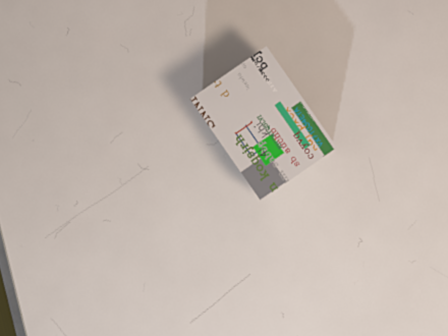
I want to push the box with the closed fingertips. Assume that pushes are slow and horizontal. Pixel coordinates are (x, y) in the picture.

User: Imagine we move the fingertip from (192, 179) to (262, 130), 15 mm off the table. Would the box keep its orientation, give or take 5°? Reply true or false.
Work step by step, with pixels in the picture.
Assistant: In the picture, it goes mostly right.
The center of mass is at (264, 126).
The push's line passes through the center of mass.
Pushing right, through the center of mass, slides it with almost no turn.
Answer: true
